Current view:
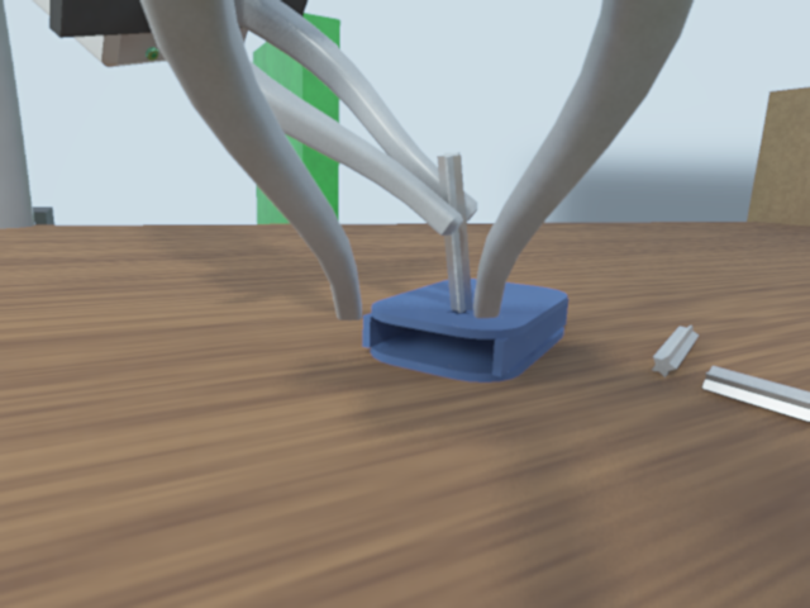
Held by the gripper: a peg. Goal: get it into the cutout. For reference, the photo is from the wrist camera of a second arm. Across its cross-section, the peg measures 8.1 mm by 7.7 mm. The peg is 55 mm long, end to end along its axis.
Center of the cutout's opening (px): (458, 311)
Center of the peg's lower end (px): (462, 308)
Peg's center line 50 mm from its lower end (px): (451, 170)
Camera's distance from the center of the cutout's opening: 19.9 cm
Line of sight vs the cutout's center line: 77°
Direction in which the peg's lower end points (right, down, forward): [0.12, 0.90, 0.43]
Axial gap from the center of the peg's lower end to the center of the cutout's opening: 1.2 mm
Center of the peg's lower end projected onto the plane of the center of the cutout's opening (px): (462, 311)
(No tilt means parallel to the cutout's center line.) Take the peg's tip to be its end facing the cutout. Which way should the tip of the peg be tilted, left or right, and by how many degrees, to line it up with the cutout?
Left, 7 degrees
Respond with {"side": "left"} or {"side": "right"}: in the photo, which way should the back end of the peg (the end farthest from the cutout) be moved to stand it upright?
{"side": "right"}
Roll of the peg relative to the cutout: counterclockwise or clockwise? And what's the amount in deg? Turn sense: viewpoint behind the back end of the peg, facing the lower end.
Clockwise, 5°
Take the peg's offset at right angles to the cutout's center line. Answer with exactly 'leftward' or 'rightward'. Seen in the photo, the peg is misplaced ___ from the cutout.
rightward
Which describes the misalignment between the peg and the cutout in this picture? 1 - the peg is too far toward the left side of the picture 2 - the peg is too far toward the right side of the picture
2
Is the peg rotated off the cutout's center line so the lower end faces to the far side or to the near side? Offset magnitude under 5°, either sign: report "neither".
Far side
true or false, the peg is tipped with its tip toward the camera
false
